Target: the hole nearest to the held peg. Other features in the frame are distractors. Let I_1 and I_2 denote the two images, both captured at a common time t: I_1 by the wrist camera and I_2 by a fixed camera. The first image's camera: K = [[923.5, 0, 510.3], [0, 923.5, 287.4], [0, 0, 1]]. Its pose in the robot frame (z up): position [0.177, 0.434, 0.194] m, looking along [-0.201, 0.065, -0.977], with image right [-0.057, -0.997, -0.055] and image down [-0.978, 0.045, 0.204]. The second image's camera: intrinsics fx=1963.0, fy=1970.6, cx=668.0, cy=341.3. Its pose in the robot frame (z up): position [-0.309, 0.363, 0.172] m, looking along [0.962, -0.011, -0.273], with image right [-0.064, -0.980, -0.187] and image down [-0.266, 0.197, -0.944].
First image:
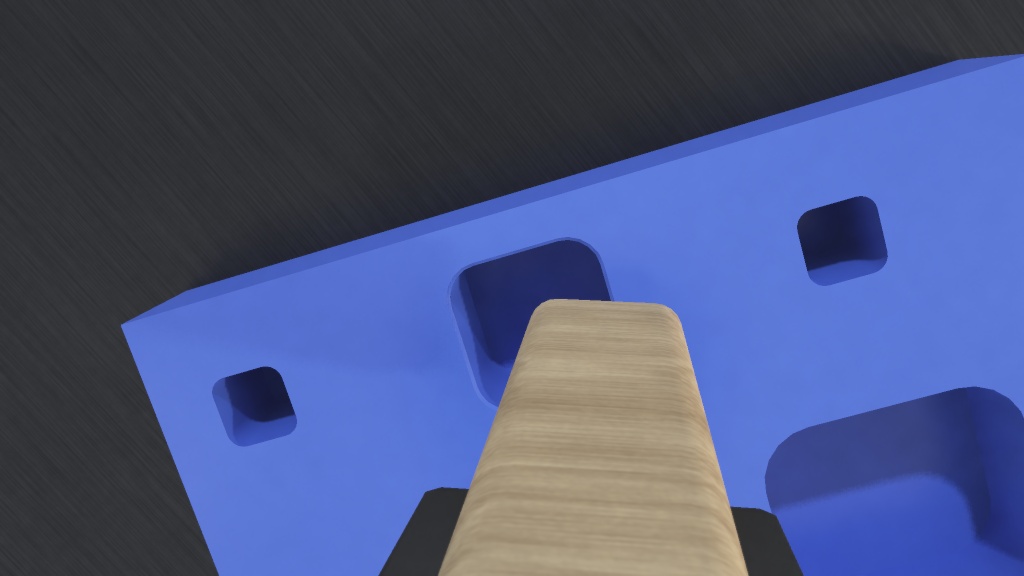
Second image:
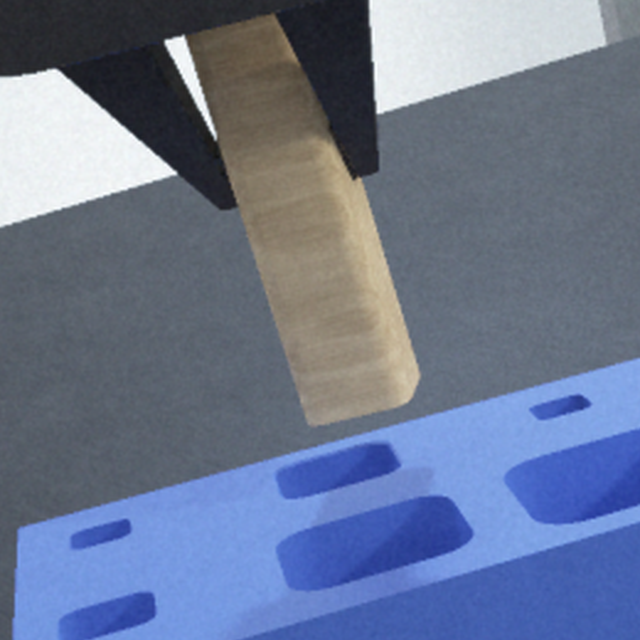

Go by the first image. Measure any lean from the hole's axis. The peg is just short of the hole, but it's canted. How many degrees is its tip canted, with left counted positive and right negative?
-3°
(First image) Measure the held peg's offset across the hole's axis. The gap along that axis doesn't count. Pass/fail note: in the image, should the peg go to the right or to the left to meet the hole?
To the left
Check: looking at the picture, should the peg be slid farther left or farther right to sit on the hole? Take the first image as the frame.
Farther left
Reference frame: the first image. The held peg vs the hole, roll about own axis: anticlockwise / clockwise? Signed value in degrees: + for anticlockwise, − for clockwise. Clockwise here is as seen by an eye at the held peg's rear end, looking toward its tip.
-18
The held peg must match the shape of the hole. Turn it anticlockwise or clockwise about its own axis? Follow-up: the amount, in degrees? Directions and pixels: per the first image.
Anticlockwise, 18 deg
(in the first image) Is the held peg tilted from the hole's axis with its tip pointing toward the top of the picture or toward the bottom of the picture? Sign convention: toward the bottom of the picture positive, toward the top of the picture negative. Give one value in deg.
-1
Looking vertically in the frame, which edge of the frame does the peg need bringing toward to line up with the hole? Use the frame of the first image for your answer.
The top edge
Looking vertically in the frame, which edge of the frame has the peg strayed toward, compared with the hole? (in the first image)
The bottom edge
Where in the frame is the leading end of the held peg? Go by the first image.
x=603, y=373
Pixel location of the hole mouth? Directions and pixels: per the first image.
x=537, y=327
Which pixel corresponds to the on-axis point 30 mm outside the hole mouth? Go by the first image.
x=532, y=376
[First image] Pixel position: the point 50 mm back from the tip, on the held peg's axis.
x=597, y=511
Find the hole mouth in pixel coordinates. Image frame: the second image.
x=336, y=468
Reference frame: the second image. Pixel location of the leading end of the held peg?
x=364, y=399
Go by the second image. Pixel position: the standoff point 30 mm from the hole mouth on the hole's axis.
x=306, y=349
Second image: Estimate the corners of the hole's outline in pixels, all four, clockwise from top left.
x=272, y=468, x=385, y=437, x=404, y=469, x=285, y=502
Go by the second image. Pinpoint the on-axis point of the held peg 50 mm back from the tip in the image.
x=301, y=194
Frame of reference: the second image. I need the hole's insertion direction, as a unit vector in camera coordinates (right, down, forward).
[0.19, 0.94, 0.27]
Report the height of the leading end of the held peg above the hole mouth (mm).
16.6 mm
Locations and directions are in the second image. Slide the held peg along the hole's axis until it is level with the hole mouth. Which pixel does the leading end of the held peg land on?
x=381, y=465
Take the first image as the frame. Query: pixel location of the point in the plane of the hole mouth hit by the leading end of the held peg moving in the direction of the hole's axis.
x=599, y=347
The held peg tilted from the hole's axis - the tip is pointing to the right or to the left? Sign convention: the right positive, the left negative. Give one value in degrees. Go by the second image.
3
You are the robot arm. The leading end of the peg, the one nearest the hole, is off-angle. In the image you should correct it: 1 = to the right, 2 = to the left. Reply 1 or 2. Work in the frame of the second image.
2
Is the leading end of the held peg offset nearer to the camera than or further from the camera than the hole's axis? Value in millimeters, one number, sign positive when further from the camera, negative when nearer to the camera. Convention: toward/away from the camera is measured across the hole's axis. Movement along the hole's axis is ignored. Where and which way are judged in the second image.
-5.9
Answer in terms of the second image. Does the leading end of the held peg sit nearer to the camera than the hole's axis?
Yes
